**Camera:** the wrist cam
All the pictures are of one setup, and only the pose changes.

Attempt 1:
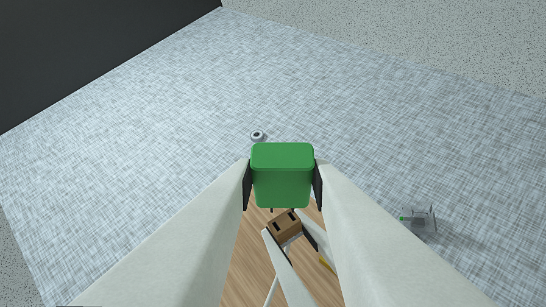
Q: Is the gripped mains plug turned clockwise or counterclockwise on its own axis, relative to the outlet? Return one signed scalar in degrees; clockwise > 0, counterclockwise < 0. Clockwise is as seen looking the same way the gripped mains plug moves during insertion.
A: 33

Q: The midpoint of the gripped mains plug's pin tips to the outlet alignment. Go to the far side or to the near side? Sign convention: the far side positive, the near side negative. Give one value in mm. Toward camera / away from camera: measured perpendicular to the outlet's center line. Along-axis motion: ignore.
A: 4.0

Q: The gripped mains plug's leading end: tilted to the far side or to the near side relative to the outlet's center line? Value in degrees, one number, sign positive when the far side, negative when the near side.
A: 3

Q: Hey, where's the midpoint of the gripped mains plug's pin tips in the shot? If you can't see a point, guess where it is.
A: (282, 208)

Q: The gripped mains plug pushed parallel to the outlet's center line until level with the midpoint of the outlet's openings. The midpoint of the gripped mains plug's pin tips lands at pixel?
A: (286, 226)

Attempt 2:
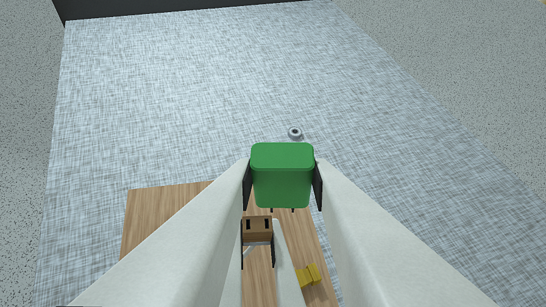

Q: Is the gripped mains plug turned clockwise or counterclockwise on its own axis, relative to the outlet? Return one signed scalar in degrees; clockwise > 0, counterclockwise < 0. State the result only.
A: 6

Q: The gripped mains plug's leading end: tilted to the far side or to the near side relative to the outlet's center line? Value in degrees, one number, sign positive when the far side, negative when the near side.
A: 1

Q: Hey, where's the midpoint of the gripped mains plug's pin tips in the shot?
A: (282, 208)

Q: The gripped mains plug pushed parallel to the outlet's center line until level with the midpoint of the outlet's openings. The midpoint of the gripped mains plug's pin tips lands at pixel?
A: (278, 226)

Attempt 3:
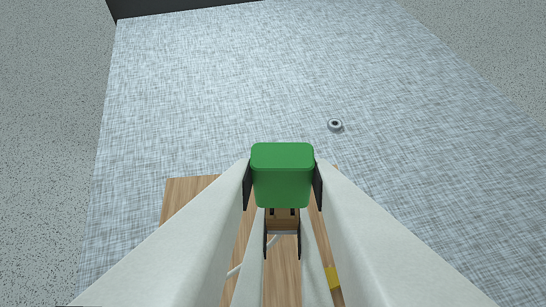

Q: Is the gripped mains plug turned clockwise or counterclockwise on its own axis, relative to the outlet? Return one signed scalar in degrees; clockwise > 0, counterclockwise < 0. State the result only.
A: 0

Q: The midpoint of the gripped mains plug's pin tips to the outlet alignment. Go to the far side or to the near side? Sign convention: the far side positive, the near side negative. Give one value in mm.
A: 0.0

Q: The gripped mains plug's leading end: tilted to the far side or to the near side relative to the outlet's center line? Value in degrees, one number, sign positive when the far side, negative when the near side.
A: 0

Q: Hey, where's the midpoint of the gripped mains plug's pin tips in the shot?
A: (282, 208)

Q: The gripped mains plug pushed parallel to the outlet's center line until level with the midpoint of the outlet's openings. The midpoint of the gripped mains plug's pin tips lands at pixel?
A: (282, 209)

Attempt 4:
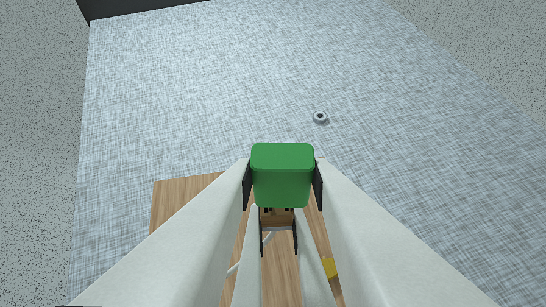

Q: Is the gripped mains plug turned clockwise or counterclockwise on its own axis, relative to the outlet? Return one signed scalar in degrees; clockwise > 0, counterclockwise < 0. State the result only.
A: 4

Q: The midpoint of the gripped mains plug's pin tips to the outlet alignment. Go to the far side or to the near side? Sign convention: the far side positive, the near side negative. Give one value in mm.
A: 0.6

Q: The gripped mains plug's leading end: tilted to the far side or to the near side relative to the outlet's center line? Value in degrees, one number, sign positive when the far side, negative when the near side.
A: 0

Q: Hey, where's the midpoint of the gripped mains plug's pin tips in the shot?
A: (281, 207)

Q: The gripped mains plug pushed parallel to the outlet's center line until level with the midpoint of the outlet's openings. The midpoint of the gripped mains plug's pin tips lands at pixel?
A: (281, 207)

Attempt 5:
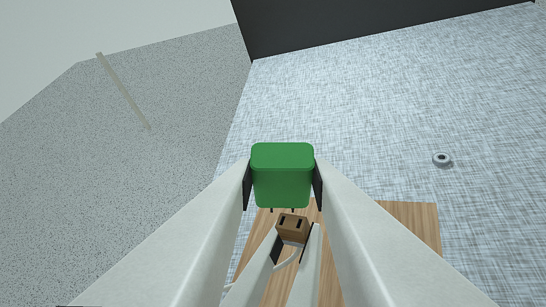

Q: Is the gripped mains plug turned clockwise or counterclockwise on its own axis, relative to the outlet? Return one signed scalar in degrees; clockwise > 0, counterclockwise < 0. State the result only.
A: -19

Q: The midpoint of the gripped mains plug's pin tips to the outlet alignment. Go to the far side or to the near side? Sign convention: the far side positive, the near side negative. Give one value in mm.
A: 7.4

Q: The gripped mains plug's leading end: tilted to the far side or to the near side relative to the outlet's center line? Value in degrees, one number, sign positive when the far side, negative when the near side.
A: 13

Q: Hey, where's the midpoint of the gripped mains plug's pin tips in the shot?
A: (282, 208)

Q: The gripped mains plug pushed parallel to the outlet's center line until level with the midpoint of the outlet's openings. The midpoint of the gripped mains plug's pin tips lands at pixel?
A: (292, 231)

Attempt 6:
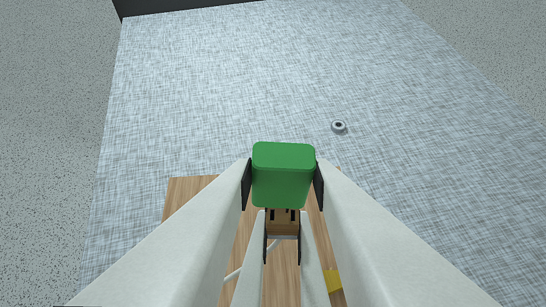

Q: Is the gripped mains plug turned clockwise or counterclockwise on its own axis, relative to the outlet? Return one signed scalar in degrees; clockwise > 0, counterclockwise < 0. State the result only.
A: -1

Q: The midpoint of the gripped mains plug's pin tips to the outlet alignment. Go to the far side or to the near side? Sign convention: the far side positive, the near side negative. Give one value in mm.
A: -3.0

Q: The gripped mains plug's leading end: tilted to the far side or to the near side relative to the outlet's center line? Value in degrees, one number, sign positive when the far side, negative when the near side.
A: 0

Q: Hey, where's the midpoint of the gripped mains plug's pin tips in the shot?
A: (276, 208)

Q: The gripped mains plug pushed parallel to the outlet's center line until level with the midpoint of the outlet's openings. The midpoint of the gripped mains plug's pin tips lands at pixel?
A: (276, 210)

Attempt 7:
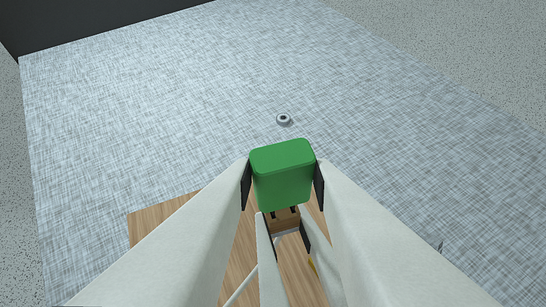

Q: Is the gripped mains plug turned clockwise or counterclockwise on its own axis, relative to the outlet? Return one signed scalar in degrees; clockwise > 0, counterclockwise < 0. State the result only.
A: 0

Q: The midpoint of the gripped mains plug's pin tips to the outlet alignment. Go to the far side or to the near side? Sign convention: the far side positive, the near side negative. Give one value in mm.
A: -0.2

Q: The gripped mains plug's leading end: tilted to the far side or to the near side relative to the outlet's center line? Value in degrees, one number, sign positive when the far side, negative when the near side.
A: 0

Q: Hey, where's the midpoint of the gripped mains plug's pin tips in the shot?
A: (282, 208)

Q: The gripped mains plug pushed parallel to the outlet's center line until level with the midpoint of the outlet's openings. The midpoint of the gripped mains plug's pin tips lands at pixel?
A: (282, 210)

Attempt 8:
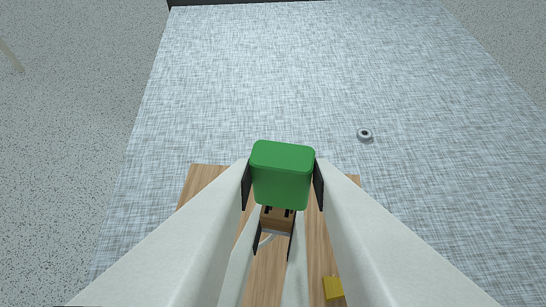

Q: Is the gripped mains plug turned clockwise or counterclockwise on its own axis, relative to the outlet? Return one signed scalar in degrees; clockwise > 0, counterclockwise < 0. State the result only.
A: 0

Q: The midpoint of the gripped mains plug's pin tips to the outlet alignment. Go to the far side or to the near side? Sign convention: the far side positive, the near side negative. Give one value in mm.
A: 0.7

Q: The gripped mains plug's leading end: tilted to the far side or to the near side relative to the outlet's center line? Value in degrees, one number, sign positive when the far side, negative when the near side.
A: 1

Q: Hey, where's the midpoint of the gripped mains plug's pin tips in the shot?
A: (281, 207)

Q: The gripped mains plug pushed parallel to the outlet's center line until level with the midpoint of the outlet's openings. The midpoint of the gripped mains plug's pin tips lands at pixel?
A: (281, 211)
